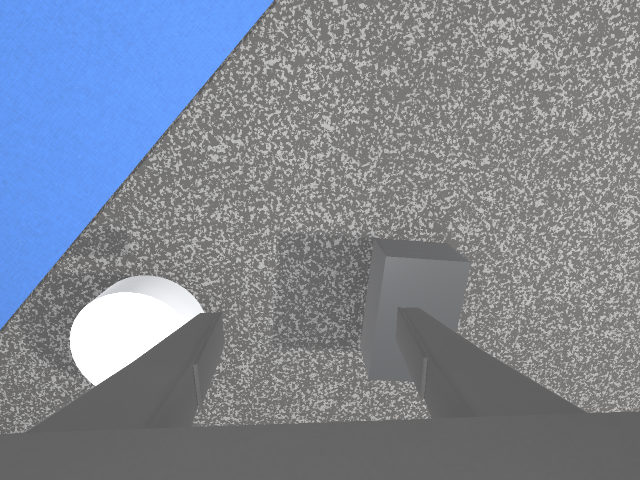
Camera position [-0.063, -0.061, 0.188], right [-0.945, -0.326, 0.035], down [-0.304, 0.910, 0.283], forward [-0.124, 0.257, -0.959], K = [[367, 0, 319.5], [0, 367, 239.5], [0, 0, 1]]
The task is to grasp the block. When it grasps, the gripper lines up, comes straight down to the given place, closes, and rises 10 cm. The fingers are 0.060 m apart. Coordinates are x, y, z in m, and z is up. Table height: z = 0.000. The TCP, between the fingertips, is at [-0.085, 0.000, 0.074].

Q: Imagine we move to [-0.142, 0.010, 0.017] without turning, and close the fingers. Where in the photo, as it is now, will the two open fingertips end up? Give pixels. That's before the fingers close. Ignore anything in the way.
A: [349, 318] and [463, 315]

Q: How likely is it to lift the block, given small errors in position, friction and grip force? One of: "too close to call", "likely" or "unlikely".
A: likely
